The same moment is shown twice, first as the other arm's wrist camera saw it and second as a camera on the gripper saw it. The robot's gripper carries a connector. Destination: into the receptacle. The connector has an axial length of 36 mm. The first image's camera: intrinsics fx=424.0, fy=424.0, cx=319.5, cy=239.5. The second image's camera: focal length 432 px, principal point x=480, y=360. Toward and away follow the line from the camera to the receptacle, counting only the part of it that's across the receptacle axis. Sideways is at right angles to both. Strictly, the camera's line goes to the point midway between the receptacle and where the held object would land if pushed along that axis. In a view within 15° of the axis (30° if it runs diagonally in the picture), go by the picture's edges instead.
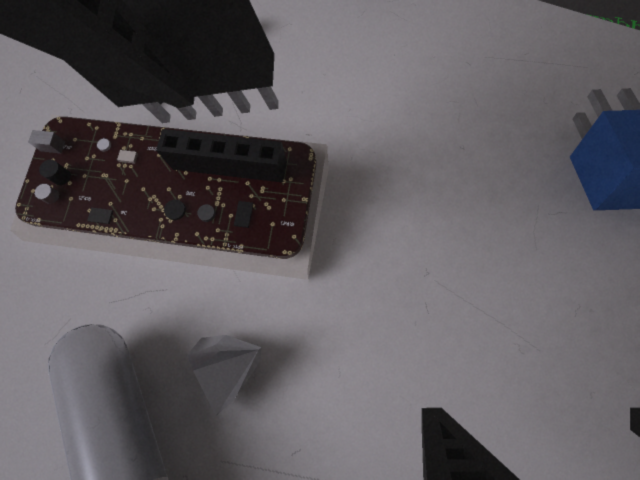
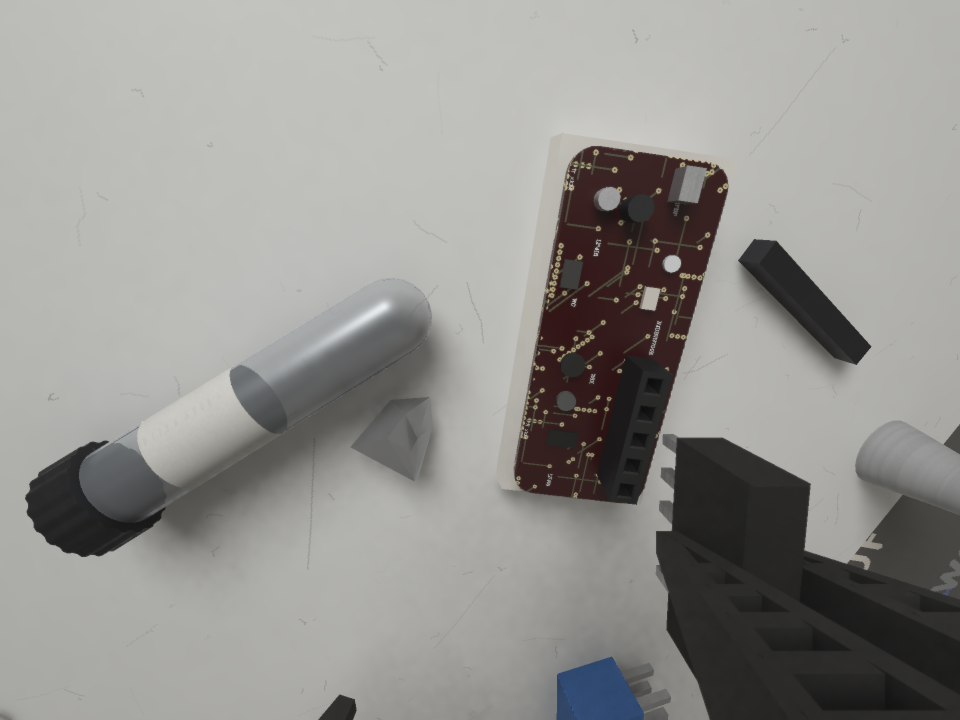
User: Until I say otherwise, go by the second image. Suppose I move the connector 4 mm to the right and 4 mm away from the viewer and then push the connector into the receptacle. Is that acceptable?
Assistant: No. That move goes the wrong way. Swing the connector's back end 7° to the left and 8° away from the viewer, pivoting on its leading end. Turn it 8° clockwise, as seen from its back end. Move the connector 4 mm to the right and 4 mm toward the viewer. Then guide it straight in.

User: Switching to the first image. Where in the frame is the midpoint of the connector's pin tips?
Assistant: x=218, y=112

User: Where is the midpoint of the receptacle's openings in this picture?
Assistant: x=218, y=146

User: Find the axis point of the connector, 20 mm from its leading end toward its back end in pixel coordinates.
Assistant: x=179, y=63

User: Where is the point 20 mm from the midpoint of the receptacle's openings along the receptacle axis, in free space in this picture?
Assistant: x=198, y=111

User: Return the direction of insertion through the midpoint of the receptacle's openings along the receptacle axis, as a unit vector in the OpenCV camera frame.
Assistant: [0.05, 0.27, 0.96]

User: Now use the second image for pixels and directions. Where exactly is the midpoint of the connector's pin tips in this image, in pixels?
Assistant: x=664, y=505

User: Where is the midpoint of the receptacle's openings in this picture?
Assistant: x=639, y=441

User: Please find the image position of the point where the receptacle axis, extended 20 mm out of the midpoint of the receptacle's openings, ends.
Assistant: x=670, y=482

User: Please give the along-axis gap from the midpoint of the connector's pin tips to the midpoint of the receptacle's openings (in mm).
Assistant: 20

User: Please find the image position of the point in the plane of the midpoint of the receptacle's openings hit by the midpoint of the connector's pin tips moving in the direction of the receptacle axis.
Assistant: x=634, y=460

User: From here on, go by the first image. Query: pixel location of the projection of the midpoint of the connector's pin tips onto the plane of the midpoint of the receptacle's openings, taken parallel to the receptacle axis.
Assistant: x=236, y=148

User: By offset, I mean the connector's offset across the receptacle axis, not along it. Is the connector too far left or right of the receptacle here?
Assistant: right

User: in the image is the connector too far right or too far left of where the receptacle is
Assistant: too far right

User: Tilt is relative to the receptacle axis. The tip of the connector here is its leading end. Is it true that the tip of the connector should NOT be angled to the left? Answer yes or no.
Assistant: no

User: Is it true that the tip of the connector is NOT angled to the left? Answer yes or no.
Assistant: yes
